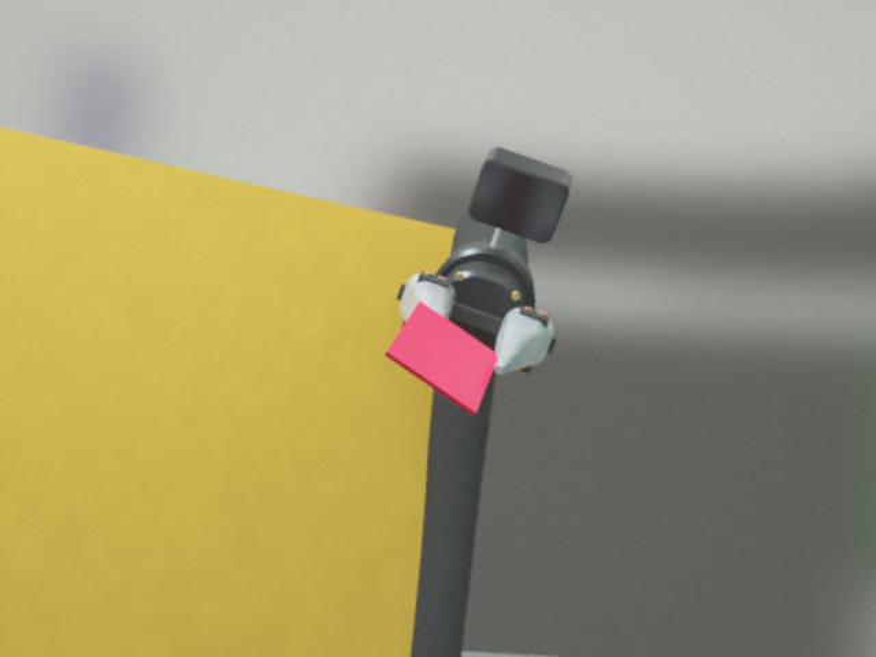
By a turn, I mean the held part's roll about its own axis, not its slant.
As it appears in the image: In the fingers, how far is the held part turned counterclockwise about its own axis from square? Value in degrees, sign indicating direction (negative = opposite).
-15.3
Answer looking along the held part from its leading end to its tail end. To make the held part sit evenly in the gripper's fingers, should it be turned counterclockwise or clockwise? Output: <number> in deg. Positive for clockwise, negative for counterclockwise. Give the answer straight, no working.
-15.3
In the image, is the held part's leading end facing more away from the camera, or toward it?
toward
